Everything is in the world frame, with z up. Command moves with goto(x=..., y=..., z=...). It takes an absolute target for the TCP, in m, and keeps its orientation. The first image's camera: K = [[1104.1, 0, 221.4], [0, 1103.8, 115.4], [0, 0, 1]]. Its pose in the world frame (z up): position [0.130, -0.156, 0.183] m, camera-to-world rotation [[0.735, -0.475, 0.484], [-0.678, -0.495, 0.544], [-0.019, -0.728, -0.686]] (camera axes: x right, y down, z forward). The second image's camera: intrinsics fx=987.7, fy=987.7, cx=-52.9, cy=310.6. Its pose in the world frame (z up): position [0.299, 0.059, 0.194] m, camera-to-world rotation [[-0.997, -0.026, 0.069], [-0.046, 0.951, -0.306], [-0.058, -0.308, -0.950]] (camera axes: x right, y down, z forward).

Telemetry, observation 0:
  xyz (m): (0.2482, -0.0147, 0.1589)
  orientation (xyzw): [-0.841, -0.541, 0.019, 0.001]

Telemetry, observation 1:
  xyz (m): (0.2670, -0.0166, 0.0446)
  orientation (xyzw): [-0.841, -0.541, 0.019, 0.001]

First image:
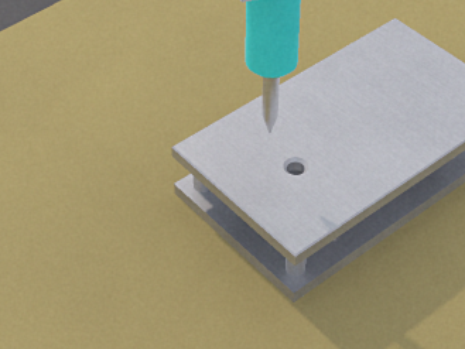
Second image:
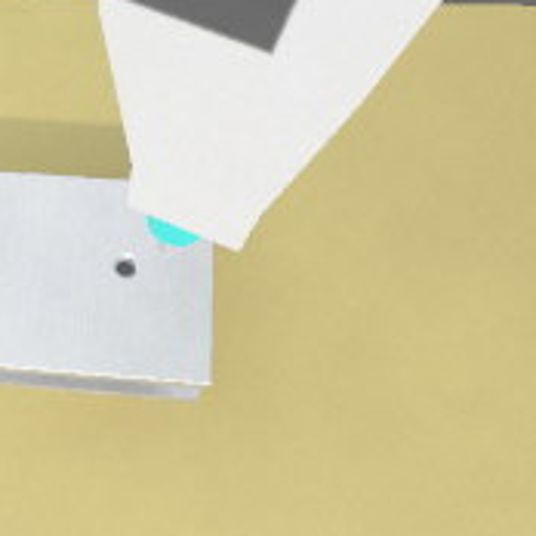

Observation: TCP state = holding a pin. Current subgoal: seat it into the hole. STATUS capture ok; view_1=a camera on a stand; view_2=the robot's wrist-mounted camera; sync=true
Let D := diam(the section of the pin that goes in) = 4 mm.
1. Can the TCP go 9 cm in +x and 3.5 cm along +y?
goto(x=0.3570, y=0.0184, z=0.0446)
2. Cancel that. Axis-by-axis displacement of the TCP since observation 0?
(0.0188, -0.0019, -0.1143)
